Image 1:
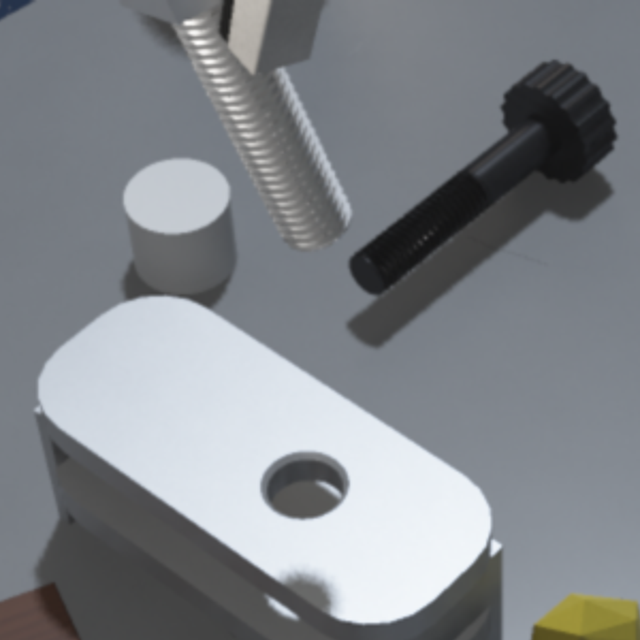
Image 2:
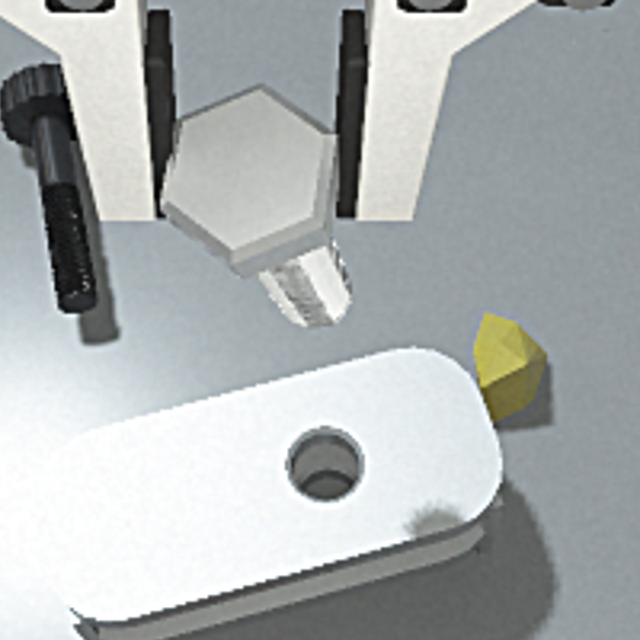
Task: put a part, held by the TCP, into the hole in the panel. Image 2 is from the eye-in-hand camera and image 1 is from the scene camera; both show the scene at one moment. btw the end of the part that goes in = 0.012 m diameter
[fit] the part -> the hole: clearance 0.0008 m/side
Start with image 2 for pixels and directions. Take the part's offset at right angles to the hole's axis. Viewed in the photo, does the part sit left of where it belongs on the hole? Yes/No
No

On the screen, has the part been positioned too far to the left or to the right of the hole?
It has been positioned too far to the right.

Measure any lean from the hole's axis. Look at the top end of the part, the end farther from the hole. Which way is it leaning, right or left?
Left

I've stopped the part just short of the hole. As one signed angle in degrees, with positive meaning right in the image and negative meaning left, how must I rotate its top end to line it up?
6°

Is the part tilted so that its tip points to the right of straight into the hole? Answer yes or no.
yes

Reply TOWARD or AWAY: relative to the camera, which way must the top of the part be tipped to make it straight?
AWAY

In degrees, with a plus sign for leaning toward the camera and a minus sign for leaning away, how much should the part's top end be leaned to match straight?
-14°

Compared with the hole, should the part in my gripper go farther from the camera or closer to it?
It should go closer to the camera.

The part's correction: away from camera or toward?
Toward the camera.

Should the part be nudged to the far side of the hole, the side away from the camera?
No
